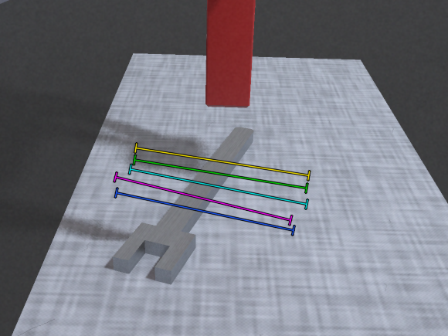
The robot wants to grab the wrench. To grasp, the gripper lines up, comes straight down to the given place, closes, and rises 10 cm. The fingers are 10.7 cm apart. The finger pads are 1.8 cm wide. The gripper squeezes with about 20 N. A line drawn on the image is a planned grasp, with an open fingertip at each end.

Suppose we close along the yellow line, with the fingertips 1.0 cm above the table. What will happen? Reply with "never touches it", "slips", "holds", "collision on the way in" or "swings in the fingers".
never touches it
